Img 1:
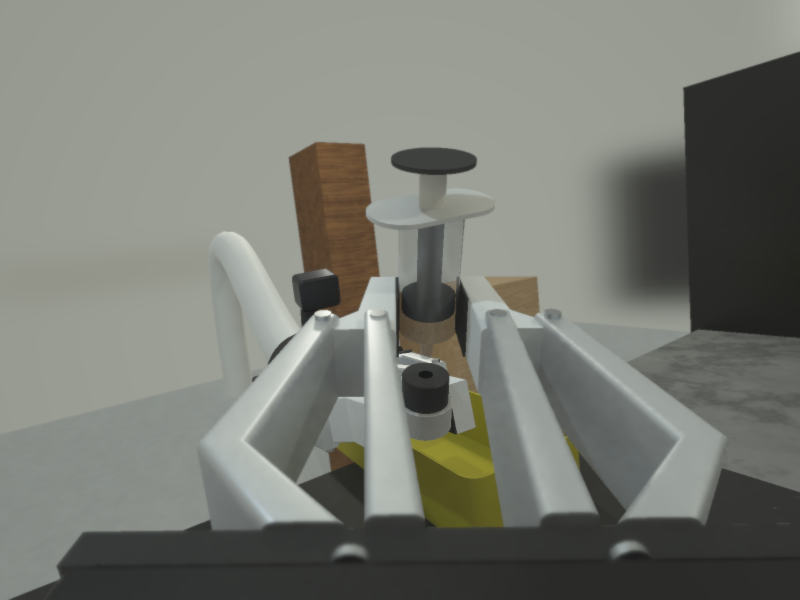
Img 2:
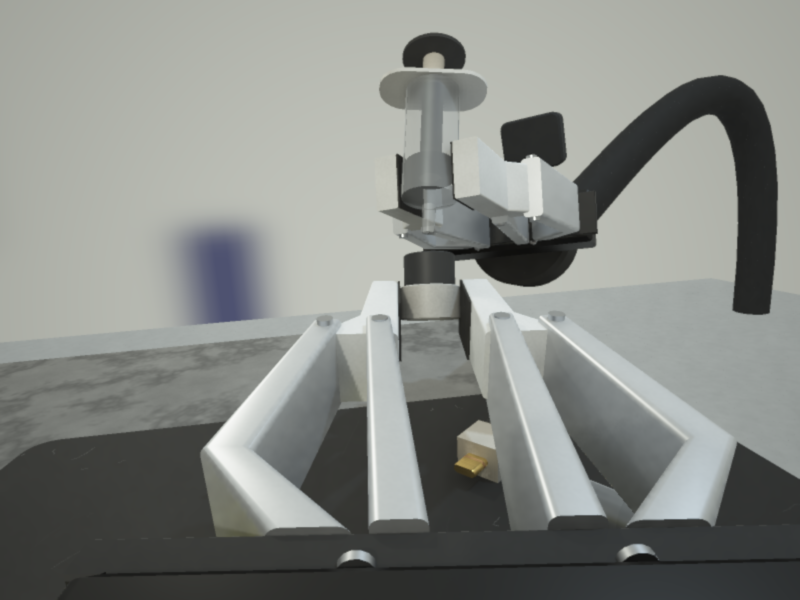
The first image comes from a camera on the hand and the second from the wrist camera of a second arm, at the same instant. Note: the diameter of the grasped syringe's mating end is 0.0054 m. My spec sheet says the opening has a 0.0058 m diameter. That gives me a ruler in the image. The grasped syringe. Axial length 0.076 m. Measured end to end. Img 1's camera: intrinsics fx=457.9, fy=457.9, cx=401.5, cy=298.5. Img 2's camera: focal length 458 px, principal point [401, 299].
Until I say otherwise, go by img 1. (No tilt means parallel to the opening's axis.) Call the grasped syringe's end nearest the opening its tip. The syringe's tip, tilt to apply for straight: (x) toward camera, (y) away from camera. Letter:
x
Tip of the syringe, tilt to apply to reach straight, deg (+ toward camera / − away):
8.2°
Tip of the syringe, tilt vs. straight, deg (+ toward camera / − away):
-8.2°
